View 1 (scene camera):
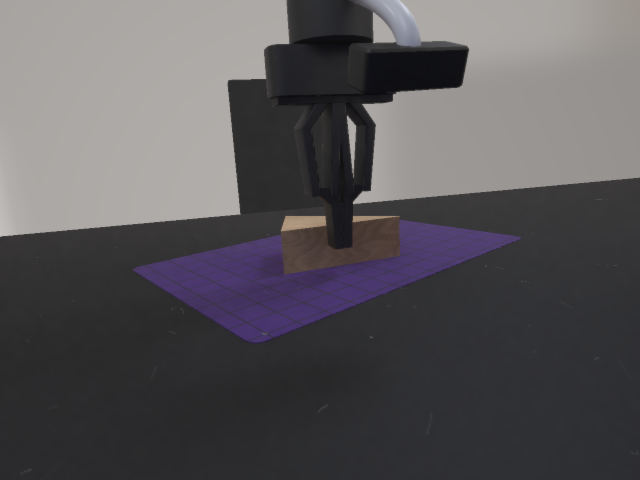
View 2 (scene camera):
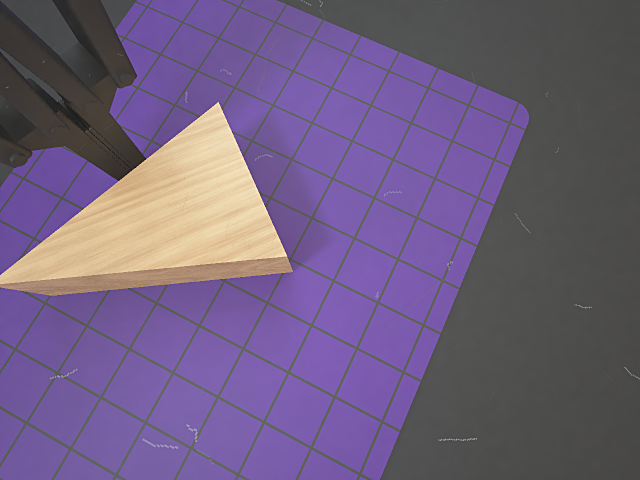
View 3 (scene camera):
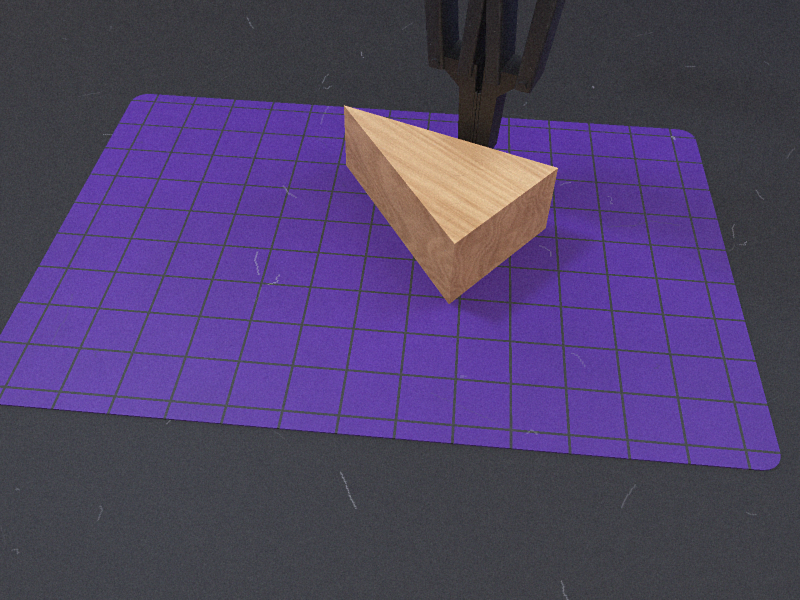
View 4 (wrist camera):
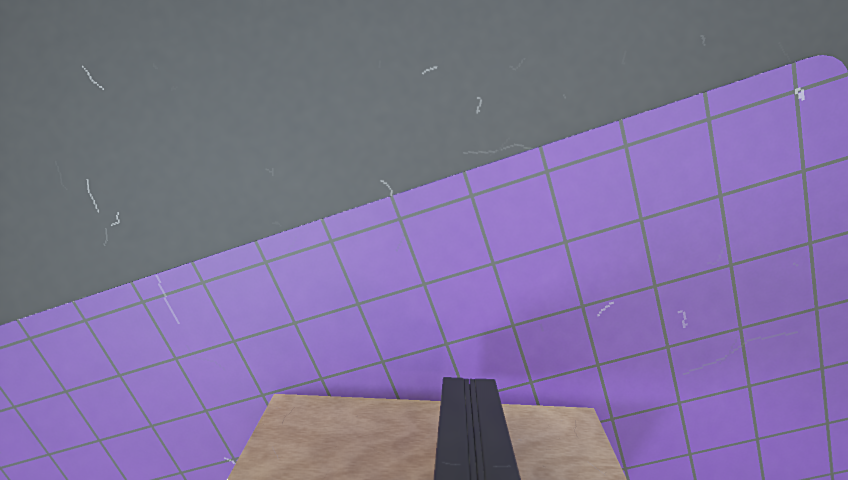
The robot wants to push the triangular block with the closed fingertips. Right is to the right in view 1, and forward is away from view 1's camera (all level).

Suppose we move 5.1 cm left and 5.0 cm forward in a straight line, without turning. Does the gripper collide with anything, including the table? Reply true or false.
true
